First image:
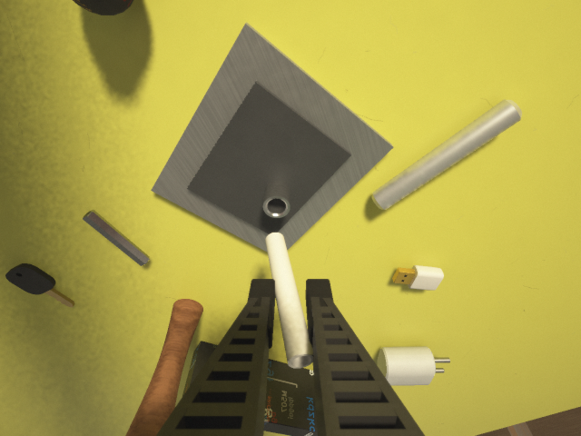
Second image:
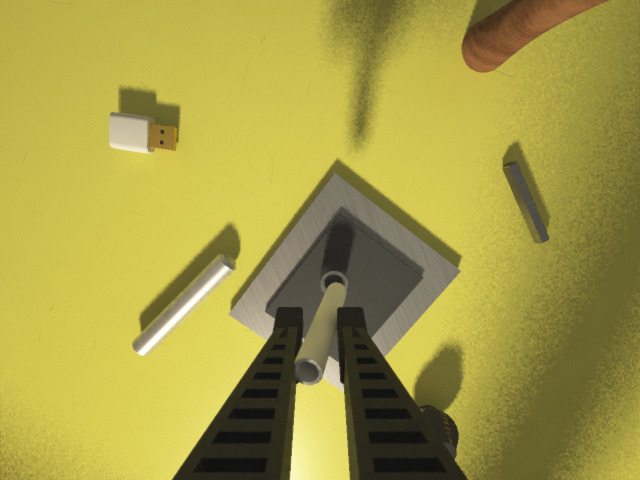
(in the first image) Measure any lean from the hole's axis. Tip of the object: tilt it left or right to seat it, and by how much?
Right by 10.5°

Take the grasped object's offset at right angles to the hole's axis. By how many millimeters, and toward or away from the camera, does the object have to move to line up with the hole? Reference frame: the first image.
3.9 mm toward the camera.
